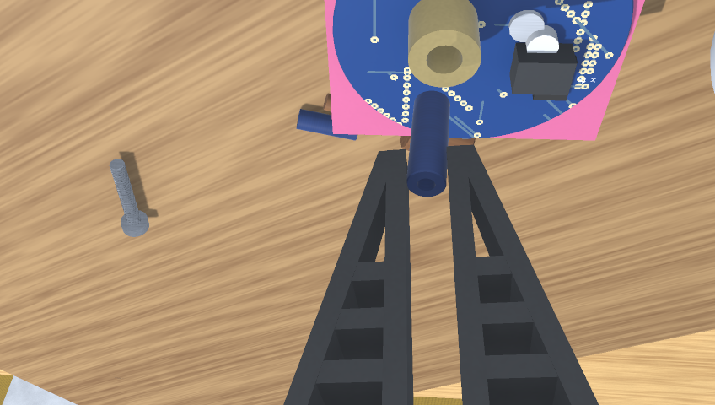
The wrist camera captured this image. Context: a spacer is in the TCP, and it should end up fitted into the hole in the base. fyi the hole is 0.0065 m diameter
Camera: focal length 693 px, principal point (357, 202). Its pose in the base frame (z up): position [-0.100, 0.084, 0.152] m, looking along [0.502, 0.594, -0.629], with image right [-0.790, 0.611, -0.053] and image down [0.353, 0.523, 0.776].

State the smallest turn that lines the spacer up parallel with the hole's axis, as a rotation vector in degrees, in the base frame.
[-3, -2, 0]

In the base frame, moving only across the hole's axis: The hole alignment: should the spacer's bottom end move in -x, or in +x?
-x

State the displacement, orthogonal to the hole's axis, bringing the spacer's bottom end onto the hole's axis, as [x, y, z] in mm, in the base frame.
[-2.2, 1.1, 0.0]

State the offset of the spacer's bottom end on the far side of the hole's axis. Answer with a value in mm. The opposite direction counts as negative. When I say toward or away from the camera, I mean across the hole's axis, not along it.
0.2

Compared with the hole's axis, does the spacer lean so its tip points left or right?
right

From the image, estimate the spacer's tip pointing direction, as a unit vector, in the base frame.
[-0.04, 0.05, -1.00]

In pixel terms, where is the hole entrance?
(444, 59)

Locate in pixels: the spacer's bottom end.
(431, 104)

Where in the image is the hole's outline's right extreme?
(462, 58)

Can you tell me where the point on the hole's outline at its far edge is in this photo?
(444, 73)

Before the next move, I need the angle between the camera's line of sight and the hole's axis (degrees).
39°

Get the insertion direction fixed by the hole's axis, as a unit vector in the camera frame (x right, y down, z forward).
[0.05, -0.78, 0.63]

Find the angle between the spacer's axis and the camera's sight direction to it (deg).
42°

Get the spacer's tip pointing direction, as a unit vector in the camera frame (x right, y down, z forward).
[0.12, -0.76, 0.64]

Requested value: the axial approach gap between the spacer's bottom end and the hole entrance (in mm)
11.3 mm

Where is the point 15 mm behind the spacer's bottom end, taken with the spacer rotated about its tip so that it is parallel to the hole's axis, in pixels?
(433, 170)

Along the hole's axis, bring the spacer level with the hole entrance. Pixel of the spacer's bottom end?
(431, 61)

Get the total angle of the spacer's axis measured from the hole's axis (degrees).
4°
